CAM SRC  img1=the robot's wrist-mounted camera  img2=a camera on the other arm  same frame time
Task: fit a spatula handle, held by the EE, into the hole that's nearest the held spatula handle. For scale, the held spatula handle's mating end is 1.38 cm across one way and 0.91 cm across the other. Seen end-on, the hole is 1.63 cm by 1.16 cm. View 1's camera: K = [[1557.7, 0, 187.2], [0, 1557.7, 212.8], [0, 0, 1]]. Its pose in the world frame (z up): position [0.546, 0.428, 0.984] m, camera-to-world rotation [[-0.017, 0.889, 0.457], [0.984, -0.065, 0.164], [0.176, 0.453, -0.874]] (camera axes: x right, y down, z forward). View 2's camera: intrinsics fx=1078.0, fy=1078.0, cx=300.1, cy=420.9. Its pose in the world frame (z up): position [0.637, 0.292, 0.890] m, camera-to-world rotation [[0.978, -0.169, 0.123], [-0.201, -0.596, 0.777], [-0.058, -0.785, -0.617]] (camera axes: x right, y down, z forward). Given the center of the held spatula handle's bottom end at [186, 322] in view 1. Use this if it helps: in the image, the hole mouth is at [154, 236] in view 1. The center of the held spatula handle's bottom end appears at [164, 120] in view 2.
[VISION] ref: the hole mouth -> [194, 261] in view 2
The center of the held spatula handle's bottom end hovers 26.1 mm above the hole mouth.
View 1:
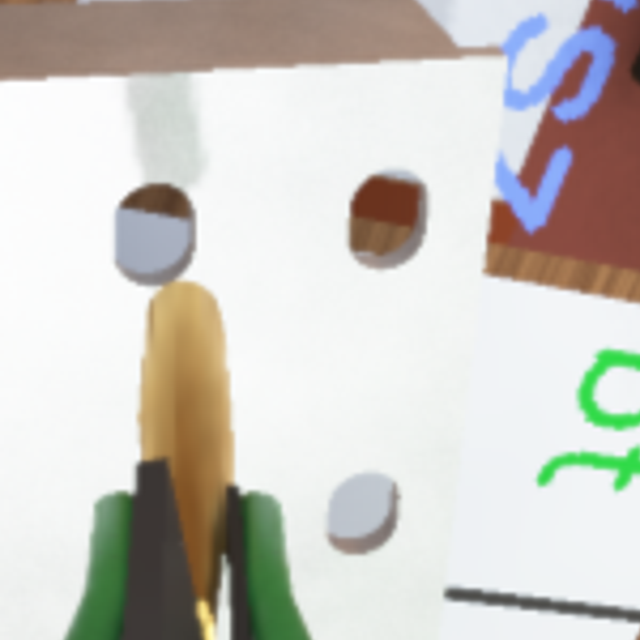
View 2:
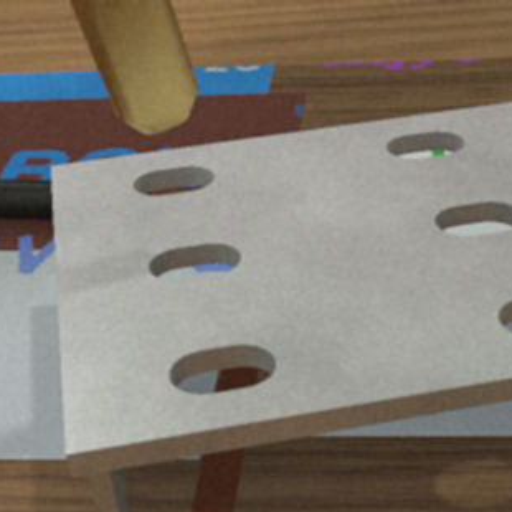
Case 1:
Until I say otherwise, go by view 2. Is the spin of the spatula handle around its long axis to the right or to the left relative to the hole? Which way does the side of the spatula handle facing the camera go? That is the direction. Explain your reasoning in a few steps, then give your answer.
Across its leading end, its midline runs from [140, 130] to [188, 109]
Matched to the hole, that would run from [139, 128] to [189, 112]
So it's rolled about 10° to the right
Final answer: right
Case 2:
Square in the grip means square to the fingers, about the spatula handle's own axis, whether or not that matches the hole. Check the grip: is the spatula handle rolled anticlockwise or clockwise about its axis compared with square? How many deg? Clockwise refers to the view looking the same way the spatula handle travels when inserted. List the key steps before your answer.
Across its leading end, its midline runs from [140, 130] to [188, 109]
Square in the fingers, that would run from [139, 128] to [189, 112]
So it's rolled about 10° anticlockwise
Final answer: anticlockwise, 10°
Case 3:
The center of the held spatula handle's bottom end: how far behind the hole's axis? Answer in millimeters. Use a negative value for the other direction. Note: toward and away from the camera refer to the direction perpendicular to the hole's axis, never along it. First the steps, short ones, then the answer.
View 2: leading end at [164, 120], hole at [194, 261]
View 1: leading end at [186, 322], hole at [154, 236]
Let g be the gap along the axis, d the offset away from view 2's camera, and s the offset to the right in view 2
s ≈ -1.8 mm
In view 2 it looks 22.7 mm out along the axis: 0.87 g + 0.49 d = 22.7
In view 1 it looks 0.4 mm across the axis (right is positive): 0.94 d - 0.34 s = 0.4
Solving: g = 26.2 mm, d = -0.2 mm
Final answer: -0.2
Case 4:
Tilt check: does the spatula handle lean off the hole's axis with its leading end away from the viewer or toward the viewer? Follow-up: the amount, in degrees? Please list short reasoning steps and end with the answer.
If it were straight, the spatula handle would be seen about 68° from end-on
It's seen about 58° from end-on
Its rear end leans 68 - 58 = 10° toward the viewer, so its leading end points away from the viewer
Final answer: away, 10°
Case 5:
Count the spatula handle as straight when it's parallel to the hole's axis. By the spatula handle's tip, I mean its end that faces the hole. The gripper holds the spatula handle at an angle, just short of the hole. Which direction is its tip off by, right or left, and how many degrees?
Right, 11 degrees
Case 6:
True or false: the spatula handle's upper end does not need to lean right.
false
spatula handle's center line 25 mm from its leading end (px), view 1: [186, 403]
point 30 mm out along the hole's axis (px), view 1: [193, 351]
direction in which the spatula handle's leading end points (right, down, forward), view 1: [0.00, -0.28, 0.96]
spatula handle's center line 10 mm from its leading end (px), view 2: [144, 65]
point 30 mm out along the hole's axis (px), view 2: [172, 94]
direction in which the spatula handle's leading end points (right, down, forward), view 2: [0.21, 0.62, 0.76]
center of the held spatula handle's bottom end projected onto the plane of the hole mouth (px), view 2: [184, 263]
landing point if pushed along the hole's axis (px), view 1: [153, 224]
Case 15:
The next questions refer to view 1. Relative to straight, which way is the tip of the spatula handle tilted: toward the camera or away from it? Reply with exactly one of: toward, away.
away
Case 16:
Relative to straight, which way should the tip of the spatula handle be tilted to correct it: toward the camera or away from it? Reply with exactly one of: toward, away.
toward
